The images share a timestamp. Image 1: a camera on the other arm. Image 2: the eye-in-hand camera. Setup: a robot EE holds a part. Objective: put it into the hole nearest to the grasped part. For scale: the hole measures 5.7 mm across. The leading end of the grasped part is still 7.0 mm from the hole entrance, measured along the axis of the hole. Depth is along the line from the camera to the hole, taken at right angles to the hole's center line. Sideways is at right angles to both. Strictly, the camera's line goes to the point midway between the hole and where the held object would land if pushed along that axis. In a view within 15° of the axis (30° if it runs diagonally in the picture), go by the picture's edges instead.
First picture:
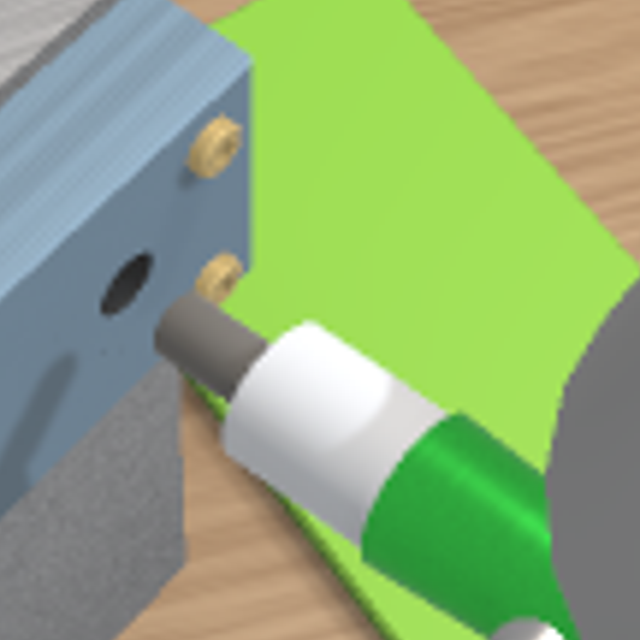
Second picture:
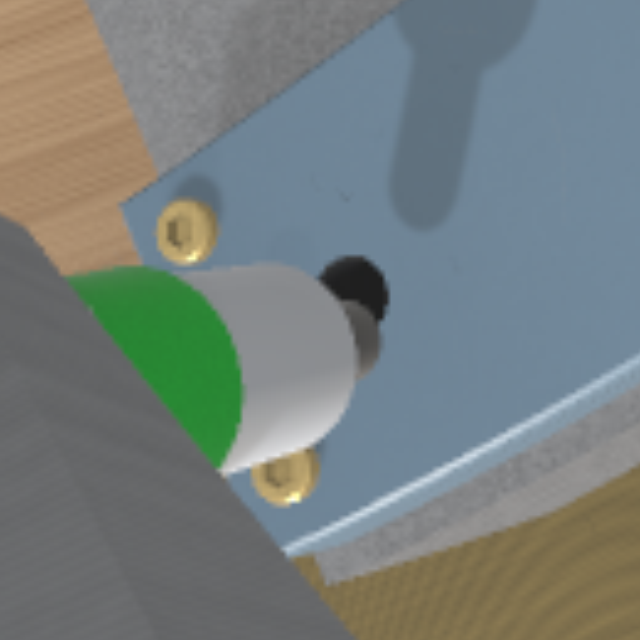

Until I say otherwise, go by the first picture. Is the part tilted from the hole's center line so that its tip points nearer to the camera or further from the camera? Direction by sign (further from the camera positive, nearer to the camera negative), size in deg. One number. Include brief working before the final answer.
If it were straight, the part would be seen about 69° from end-on
It's seen about 64° from end-on
Its back end leans 69 - 64 = 5° nearer to the camera, so its tip points further from the camera
=> 5
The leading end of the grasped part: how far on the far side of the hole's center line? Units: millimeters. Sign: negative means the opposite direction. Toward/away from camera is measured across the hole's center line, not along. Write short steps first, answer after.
The first picture: tip at x=176, y=322, hole at x=126, y=284
The second picture: tip at x=344, y=341, hole at x=350, y=298
Let g be the gap along the axis, d the offset away from the first picture's camera, and s the offset downward in the first picture
s ≈ 0.0 mm
In the first picture it looks 4.7 mm out along the axis: 0.93 g + 0.37 d = 4.7
In the second picture it looks 2.9 mm across the axis (down is positive): -0.62 d - 0.78 s = 2.9
Solving: g = 6.9 mm, d = -4.7 mm
=> -4.7
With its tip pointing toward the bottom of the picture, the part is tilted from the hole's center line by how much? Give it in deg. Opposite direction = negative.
2
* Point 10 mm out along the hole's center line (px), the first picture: x=223, y=356
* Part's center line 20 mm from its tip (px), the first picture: x=377, y=461
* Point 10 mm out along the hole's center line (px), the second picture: x=272, y=299
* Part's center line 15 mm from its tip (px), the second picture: x=223, y=369
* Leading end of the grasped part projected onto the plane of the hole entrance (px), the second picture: x=395, y=338
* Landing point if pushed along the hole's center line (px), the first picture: x=108, y=271
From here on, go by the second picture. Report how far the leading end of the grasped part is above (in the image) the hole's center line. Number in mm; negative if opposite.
-3.0
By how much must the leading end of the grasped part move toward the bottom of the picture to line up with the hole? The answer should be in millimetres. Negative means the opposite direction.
-3.0
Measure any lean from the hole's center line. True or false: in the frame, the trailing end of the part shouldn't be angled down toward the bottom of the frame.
True
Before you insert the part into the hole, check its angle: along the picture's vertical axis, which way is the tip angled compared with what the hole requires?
Up
